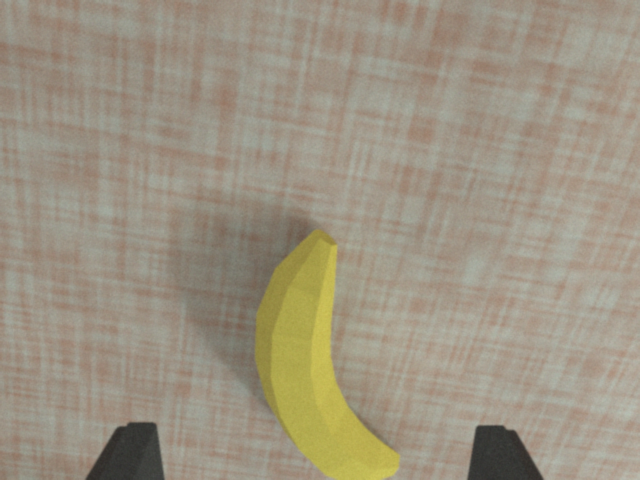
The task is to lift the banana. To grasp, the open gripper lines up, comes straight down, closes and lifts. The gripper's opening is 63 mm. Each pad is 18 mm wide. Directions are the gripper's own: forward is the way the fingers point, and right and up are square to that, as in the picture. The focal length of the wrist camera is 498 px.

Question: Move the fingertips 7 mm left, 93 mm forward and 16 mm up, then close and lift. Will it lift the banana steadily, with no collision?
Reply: No

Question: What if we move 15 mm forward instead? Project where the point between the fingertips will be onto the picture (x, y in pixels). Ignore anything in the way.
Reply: [316, 411]

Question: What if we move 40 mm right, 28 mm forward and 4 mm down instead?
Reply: [468, 386]

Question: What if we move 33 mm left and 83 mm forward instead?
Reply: [226, 277]

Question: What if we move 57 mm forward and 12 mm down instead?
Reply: [317, 347]

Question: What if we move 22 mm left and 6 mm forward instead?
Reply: [214, 437]
